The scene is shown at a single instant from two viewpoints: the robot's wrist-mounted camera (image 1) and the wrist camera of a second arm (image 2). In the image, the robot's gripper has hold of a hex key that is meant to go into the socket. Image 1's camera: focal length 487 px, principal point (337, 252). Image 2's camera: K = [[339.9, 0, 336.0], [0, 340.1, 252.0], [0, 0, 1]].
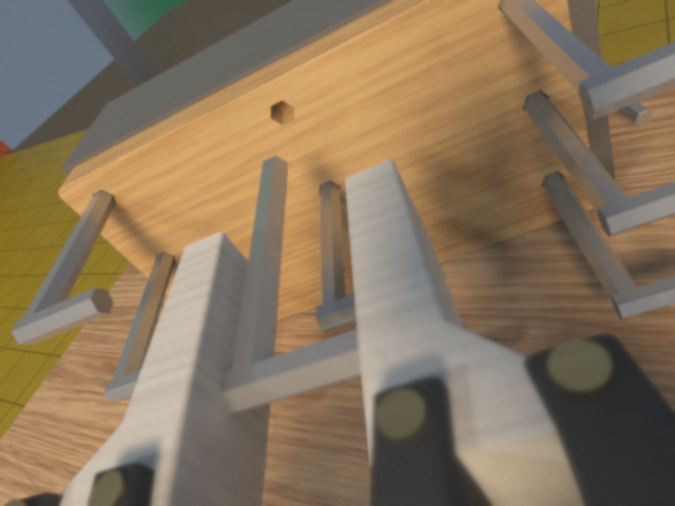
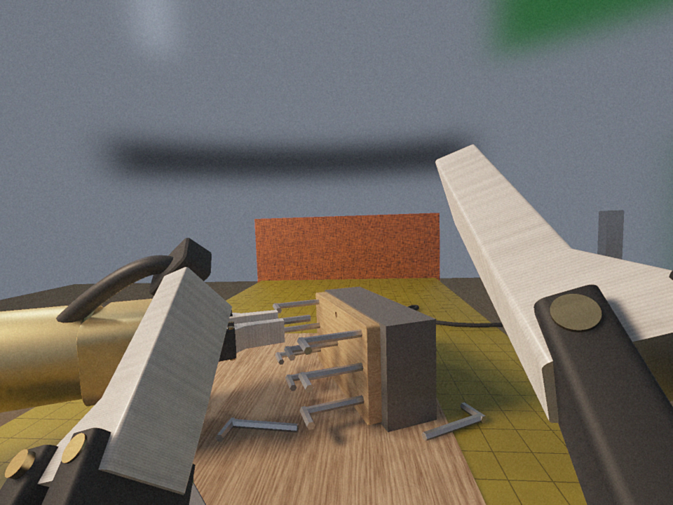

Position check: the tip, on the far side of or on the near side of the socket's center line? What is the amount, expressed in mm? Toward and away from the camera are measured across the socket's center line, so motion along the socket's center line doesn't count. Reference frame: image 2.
0.2 mm to the far side
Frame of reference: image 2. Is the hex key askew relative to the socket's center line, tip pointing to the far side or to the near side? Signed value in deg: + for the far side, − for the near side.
0
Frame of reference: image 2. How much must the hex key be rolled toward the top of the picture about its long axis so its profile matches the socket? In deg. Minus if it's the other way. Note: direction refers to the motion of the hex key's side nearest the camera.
0
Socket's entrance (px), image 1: (282, 113)
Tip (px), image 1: (275, 166)
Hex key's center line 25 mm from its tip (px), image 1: (267, 237)
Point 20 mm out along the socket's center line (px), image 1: (278, 151)
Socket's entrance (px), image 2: (336, 314)
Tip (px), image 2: (310, 317)
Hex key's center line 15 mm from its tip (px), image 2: (295, 319)
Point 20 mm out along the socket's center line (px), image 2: (316, 317)
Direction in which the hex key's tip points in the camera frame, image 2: [0.94, -0.06, 0.32]
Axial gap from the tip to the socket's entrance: 26.5 mm
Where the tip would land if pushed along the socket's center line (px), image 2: (336, 314)
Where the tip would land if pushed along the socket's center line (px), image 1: (281, 113)
